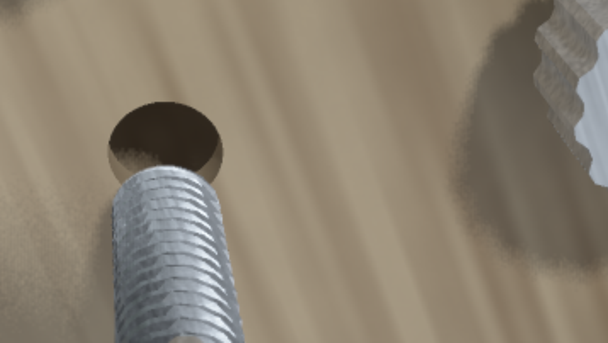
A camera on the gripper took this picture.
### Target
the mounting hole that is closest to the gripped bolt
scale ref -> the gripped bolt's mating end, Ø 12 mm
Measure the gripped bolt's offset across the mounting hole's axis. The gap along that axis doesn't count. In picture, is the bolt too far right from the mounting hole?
No
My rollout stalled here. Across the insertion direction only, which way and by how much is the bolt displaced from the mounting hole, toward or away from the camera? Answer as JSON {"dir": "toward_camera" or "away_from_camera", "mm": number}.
{"dir": "away_from_camera", "mm": 1.3}
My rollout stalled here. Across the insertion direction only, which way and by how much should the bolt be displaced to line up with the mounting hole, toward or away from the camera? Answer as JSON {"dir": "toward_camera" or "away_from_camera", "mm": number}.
{"dir": "toward_camera", "mm": 1.3}
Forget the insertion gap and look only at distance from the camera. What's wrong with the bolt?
Too far from the camera.
